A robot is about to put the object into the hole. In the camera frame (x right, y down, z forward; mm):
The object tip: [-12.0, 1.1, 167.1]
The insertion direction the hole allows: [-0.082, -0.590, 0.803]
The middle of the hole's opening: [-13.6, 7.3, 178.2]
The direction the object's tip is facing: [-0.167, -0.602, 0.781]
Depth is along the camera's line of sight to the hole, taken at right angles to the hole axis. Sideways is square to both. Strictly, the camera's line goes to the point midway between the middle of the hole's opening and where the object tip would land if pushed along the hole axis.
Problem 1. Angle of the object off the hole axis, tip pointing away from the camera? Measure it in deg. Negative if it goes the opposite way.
-1
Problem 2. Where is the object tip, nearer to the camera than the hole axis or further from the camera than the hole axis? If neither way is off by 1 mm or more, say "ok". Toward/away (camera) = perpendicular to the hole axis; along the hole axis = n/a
nearer
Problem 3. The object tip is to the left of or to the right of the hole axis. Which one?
right
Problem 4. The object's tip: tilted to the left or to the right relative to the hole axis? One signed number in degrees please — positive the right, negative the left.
-5
